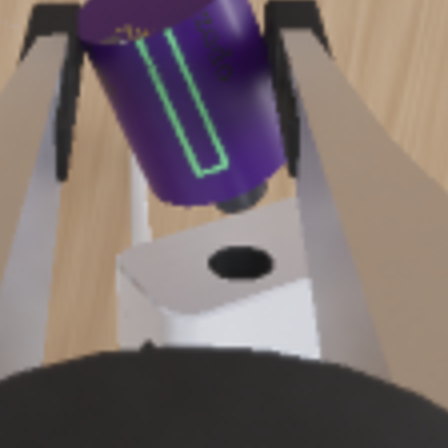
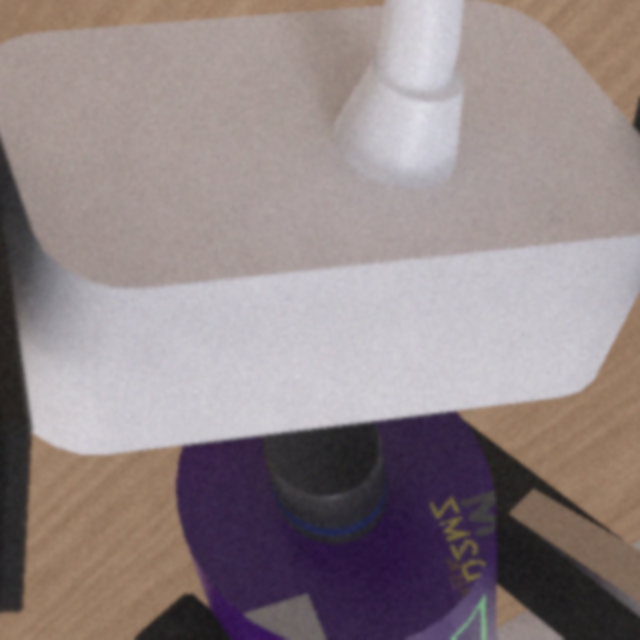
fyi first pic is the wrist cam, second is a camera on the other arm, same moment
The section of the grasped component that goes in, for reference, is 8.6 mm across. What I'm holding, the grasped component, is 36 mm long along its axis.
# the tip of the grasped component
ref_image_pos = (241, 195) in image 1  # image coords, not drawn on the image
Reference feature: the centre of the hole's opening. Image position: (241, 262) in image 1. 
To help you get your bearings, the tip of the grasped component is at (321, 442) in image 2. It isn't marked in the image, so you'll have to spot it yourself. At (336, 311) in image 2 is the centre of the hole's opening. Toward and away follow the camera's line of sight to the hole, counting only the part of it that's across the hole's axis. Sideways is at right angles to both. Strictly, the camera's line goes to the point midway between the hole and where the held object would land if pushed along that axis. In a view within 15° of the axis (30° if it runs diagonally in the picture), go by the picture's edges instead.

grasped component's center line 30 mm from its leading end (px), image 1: (168, 28)
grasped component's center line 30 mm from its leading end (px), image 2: (350, 597)
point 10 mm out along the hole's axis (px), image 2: (305, 401)
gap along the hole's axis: 12.7 mm
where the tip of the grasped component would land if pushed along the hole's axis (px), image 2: (361, 330)
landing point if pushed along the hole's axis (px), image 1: (241, 270)
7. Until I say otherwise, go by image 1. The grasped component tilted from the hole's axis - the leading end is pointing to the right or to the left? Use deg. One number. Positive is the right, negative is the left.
+20
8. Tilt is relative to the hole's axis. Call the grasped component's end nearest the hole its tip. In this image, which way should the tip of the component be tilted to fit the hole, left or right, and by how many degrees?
Left, 20 degrees
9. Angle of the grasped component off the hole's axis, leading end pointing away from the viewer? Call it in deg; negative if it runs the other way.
+7
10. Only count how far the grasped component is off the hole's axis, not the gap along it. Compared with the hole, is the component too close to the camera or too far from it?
Too close
